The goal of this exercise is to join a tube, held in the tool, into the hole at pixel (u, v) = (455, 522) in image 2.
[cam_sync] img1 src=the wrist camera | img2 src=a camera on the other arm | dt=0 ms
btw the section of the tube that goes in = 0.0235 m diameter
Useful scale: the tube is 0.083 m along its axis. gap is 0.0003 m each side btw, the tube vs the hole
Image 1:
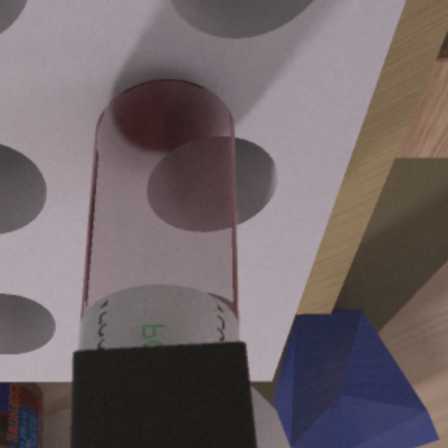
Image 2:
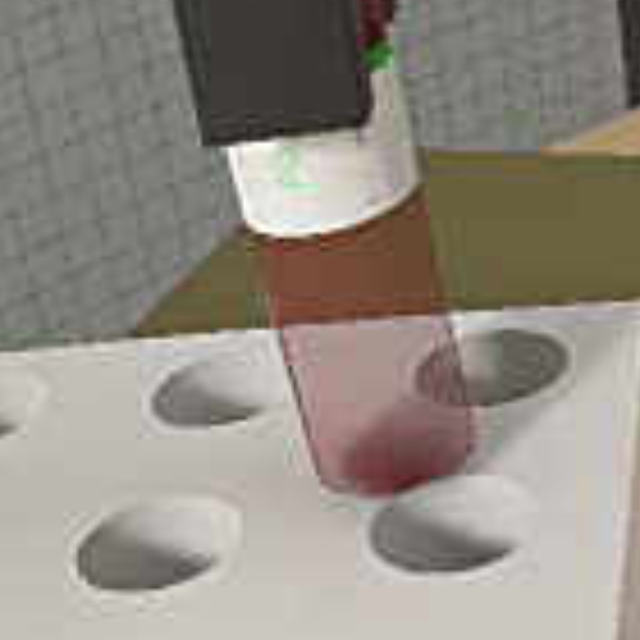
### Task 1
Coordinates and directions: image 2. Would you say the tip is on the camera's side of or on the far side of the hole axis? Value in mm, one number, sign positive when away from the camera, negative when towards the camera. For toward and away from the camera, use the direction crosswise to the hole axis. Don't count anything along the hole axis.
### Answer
+16.8
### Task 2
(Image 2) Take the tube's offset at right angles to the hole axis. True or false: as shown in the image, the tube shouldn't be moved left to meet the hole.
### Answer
True
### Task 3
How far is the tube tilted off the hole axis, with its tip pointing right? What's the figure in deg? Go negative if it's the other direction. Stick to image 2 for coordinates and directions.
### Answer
+3
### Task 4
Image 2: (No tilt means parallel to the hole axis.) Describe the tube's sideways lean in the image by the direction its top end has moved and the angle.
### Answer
Left, 3°
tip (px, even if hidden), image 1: [164, 133]
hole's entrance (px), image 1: [211, 187]
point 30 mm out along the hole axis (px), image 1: [222, 318]
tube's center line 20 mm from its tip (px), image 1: [161, 224]
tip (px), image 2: [397, 455]
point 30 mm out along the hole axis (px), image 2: [420, 327]
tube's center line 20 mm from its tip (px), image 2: [365, 332]
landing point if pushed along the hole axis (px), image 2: [399, 469]
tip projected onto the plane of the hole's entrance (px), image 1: [163, 124]
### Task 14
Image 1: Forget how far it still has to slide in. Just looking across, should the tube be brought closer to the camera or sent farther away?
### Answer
farther away
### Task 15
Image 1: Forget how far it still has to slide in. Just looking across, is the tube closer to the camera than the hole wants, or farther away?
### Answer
closer
